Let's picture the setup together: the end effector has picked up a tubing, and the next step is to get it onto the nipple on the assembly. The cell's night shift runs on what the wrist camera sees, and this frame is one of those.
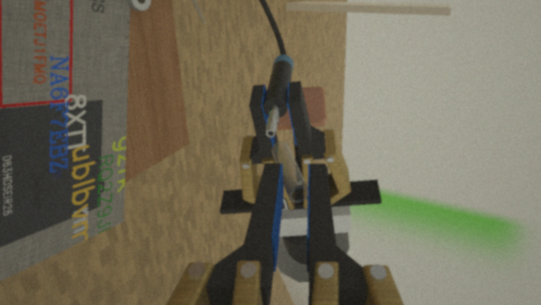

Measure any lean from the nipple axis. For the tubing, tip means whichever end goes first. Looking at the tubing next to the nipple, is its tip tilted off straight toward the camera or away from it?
Its tip is tilted off away from the camera.

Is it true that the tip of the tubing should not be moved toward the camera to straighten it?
No

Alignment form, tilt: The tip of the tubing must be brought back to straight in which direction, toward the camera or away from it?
The tip must be brought back 6° toward the camera.

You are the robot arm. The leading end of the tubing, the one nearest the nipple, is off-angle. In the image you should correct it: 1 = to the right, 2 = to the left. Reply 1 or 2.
1

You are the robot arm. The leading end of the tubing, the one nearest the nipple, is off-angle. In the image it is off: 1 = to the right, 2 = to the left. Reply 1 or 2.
2

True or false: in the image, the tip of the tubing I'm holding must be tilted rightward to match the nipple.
True

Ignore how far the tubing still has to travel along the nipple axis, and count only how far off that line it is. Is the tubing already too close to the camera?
No

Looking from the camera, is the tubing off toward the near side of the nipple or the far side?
Far side

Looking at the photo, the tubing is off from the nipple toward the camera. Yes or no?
No

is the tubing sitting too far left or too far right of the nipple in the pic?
too far right

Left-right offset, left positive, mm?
-6 mm

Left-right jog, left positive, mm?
6 mm
